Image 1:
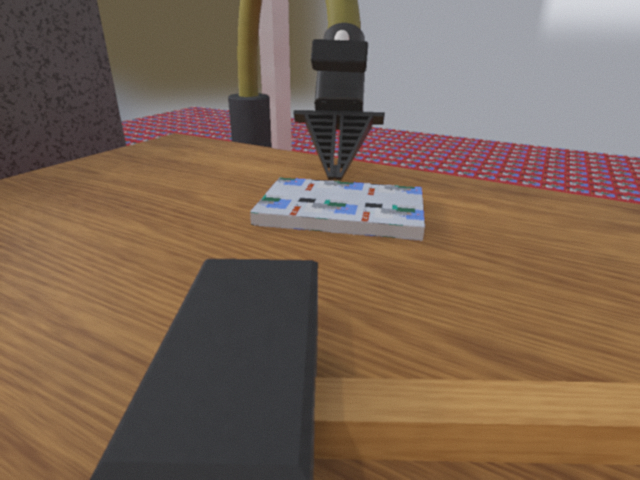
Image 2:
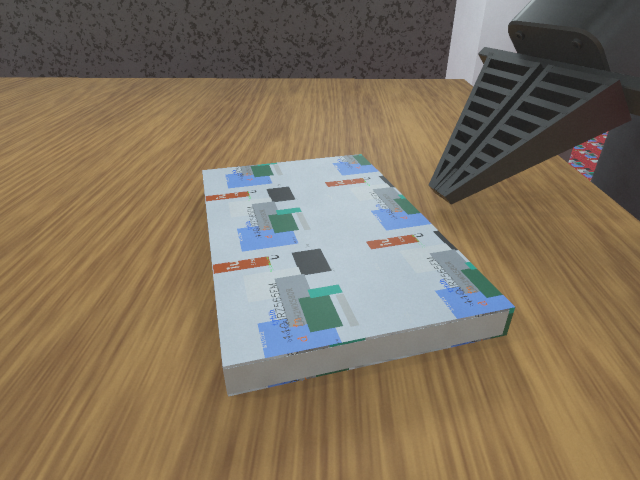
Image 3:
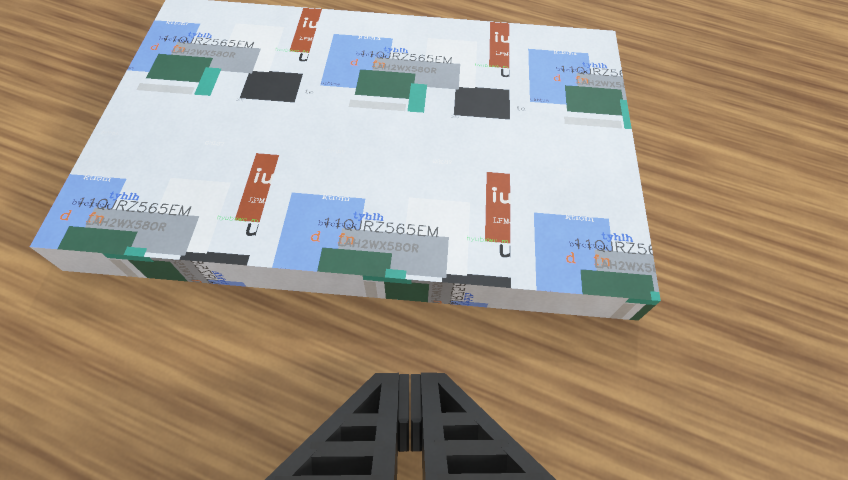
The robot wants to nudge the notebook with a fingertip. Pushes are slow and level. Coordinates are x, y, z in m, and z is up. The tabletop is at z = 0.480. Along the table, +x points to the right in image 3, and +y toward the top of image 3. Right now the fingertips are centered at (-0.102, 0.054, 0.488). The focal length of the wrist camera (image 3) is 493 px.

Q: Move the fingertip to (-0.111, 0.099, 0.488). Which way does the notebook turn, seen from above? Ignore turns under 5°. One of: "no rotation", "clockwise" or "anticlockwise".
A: no rotation

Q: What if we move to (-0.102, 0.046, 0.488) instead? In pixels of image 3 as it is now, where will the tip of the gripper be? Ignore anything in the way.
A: (409, 426)
